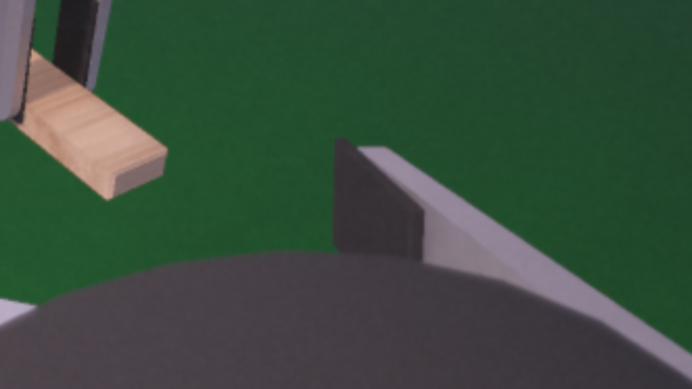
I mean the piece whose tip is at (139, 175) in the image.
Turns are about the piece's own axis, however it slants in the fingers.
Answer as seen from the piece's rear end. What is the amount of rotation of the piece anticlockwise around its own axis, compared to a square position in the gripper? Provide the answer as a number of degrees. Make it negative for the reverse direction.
-1.9
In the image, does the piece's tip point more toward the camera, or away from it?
Toward
